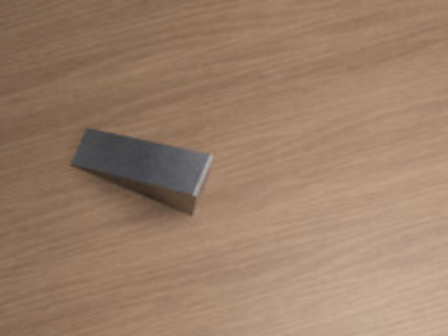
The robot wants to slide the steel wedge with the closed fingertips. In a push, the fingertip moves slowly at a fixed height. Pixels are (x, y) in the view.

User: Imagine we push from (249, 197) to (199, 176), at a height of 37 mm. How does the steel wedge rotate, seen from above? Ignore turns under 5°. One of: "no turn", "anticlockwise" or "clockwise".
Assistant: no turn
